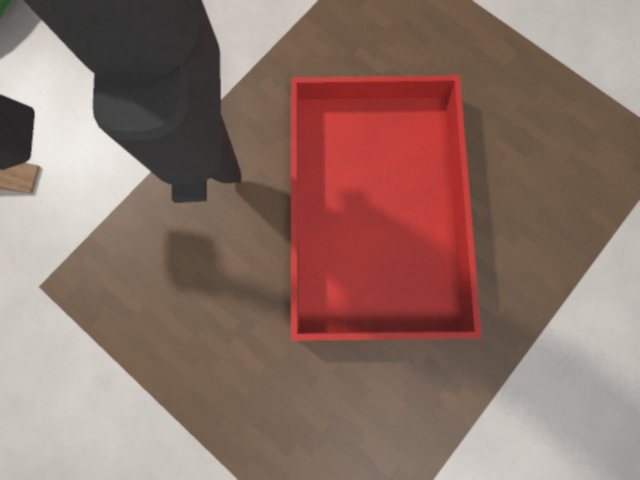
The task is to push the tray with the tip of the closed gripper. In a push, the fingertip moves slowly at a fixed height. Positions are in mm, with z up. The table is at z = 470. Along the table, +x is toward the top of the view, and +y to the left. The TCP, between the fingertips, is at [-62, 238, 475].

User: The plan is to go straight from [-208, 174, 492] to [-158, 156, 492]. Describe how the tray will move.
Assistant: It slides along with almost no turn.
